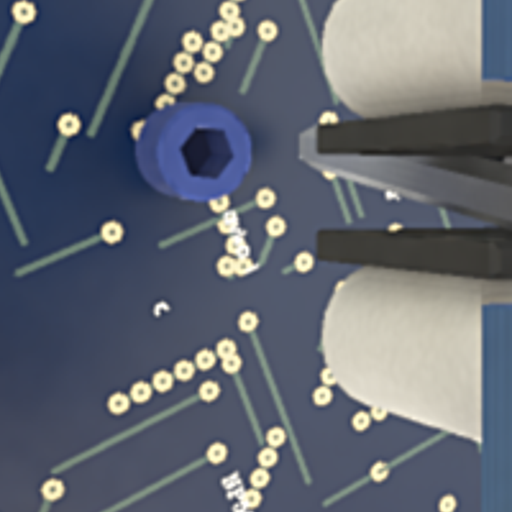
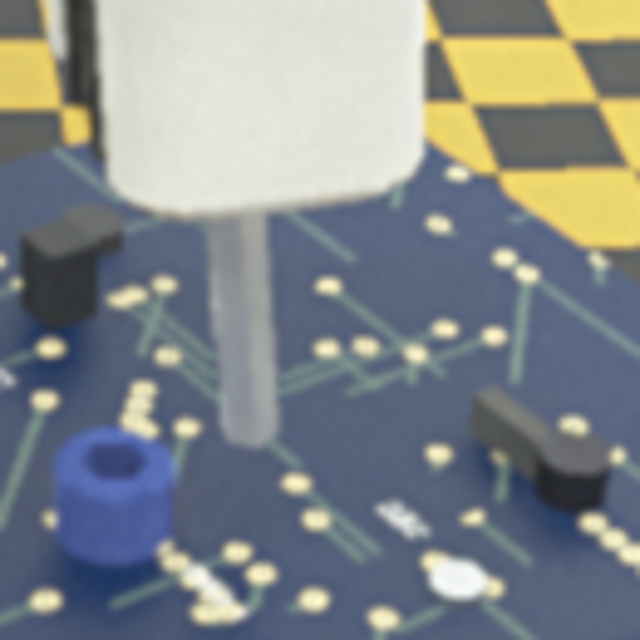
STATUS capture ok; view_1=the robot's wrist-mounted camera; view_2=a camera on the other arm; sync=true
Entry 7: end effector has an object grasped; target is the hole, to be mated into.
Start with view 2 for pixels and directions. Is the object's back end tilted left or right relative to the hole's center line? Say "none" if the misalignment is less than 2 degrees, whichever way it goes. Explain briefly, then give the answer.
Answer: Tip at x=250, y=431
10 mm back along its center line: x=243, y=327
If it were straight, that would be at x=258, y=321
The difference has a component of 15.0 px left
At about 13.58 px/mm, that's 15.0 / 13.58 = 1.1 mm
Its back end leans asin(1.1 / 10) = 6° that way, so its tip points right
Answer: left

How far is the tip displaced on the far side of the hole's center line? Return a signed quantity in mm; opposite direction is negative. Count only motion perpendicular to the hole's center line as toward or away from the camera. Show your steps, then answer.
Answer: View 2: tip at x=250, y=431, hole at x=114, y=460
View 1: tip at x=318, y=146, hole at x=207, y=152
Let g be the gap along the axis, d the offset away from view 2's camera, and s the offset to the right in view 2
s ≈ 10.2 mm
In view 2 it looks 2.6 mm out along the axis: 0.8 g + 0.6 d - 0.02 s = 2.6
In view 1 it looks -1.9 mm across the axis (down is positive): -0.99 d + 0.15 s = -1.9
Solving: g = 0.9 mm, d = 3.5 mm
Answer: 3.5

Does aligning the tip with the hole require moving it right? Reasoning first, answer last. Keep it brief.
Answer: Tip at x=250, y=431, hole at x=114, y=460
Gap along the axis ≈ 0.9 mm
Pushed straight in, it lands at x=250, y=440
Its miss has a component of 134.6 px right
Scale that way ≈ 13.23 px/mm
Offset = 134.6 / 13.23 = 10.2 mm
Answer: no

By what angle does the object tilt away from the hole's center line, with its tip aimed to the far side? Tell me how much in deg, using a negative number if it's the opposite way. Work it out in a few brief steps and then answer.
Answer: Tip at x=250, y=431
10 mm back along its center line: x=243, y=327
If it were straight, that would be at x=258, y=321
The difference has a component of 5.7 px to the near side
At about 7.53 px/mm, that's 5.7 / 7.53 = 0.8 mm
Its back end leans asin(0.8 / 10) = 5° that way, so its tip points to the far side
Answer: 5

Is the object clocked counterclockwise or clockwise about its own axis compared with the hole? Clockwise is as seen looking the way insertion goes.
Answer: clockwise

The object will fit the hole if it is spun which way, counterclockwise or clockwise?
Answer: counterclockwise

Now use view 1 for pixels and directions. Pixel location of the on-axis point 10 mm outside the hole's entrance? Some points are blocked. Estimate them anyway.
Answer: x=250, y=157

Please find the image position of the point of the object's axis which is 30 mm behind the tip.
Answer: x=445, y=179

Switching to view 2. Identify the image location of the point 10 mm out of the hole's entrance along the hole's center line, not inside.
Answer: x=117, y=350

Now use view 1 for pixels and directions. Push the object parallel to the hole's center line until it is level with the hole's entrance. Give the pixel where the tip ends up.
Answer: x=313, y=145

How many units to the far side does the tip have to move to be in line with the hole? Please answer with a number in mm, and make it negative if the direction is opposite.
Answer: -10.6
